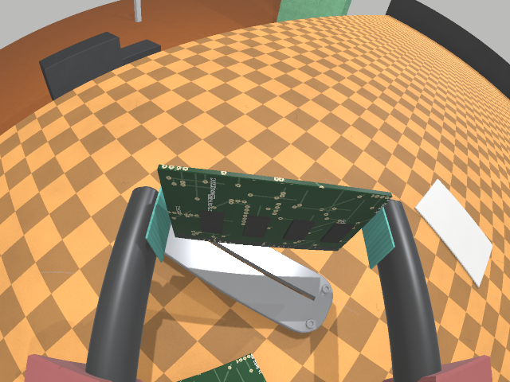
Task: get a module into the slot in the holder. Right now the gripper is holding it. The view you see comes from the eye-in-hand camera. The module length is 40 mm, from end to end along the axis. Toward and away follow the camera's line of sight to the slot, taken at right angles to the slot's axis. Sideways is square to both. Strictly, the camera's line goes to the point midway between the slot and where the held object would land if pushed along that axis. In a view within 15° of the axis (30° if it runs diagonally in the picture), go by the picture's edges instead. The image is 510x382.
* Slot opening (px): (250, 264)
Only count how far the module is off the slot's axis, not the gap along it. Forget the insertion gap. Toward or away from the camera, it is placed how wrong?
Too far away from the camera
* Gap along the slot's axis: 17 mm
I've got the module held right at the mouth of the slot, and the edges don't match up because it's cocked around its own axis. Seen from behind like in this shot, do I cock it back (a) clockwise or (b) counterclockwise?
a
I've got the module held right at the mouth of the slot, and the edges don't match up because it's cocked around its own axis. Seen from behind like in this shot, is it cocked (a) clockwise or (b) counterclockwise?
b
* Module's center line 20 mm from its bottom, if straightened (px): (270, 219)
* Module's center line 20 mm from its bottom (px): (270, 219)
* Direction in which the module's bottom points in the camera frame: [-0.15, 0.57, 0.81]
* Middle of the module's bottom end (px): (259, 244)
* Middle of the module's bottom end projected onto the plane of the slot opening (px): (253, 259)
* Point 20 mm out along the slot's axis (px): (257, 246)
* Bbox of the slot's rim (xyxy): [189, 226, 314, 300]
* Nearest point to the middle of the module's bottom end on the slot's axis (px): (256, 249)
